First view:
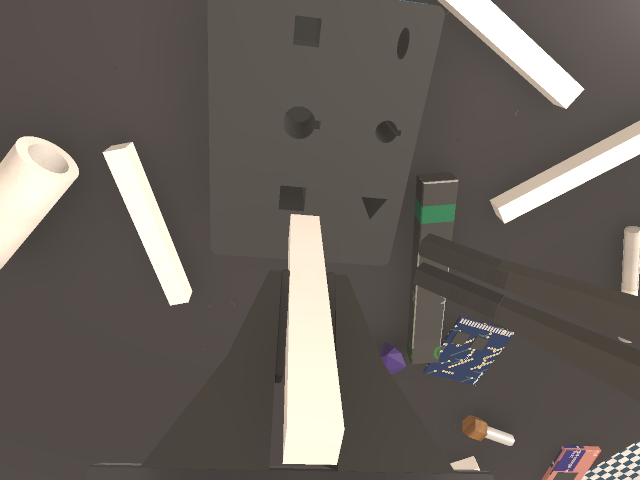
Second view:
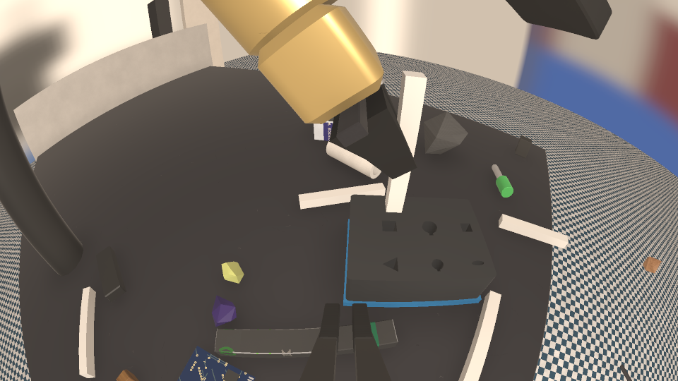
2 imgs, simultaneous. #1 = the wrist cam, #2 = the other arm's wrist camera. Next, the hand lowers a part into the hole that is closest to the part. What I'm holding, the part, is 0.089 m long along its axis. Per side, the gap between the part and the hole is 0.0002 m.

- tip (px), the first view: x=303, y=227
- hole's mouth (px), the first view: x=292, y=198
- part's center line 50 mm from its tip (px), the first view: x=307, y=313
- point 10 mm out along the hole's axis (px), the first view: x=292, y=208
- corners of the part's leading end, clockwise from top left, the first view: x=290, y=213, x=319, y=216, x=316, y=241, x=288, y=238
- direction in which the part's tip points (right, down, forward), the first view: [-0.05, -0.48, 0.87]
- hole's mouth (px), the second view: x=389, y=225
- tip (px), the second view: x=393, y=206
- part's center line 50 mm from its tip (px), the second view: x=404, y=142
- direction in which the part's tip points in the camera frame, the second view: [0.00, 0.76, 0.65]
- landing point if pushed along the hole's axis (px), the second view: x=388, y=230
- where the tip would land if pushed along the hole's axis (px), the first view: x=302, y=201

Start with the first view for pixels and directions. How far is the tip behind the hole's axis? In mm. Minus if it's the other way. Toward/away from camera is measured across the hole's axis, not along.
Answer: 1.5

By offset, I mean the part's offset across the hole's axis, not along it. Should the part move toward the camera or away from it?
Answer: toward

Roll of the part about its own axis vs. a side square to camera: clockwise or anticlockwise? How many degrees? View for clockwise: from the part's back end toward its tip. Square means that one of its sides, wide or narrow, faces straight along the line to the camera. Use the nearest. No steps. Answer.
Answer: clockwise, 8°

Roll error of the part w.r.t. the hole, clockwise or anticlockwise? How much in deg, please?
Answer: 0°

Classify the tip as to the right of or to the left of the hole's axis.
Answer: right

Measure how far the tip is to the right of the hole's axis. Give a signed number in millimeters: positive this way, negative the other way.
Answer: 4.3
